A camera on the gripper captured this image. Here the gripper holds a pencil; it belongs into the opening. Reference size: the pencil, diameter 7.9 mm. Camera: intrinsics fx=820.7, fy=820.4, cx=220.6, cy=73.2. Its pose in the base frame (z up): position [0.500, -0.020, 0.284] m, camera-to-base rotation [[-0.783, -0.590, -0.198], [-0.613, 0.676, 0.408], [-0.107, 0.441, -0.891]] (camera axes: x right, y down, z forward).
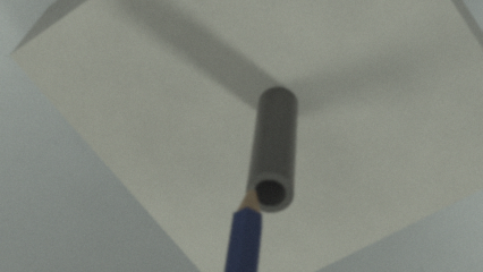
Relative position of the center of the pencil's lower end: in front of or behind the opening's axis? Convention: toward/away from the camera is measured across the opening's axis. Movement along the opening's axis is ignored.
In front

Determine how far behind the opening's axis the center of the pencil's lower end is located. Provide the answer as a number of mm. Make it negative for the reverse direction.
-4.9

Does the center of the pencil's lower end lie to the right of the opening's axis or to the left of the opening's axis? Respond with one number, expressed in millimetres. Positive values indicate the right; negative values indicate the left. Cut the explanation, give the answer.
-4.6

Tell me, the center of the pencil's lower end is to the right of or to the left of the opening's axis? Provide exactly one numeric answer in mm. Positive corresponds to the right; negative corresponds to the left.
-4.6

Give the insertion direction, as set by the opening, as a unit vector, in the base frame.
[0.00, 0.00, -1.00]

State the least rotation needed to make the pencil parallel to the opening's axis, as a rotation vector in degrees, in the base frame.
[0, 0, 0]

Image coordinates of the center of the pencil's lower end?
(252, 185)

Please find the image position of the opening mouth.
(269, 193)

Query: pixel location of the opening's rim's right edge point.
(286, 195)

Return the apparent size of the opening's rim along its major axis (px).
33

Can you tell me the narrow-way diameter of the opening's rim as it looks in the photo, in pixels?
27

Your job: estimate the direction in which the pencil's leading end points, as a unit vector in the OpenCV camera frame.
[0.11, -0.44, 0.89]

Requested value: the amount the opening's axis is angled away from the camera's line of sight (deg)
35

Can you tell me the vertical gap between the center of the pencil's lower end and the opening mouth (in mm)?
4.7

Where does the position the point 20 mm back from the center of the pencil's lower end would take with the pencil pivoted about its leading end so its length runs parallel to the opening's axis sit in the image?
(245, 234)

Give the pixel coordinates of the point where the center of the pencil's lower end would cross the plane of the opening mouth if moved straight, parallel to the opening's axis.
(253, 174)

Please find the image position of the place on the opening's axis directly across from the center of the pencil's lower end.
(268, 203)

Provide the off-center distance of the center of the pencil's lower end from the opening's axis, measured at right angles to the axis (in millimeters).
6.8

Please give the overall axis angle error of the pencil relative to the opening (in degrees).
0
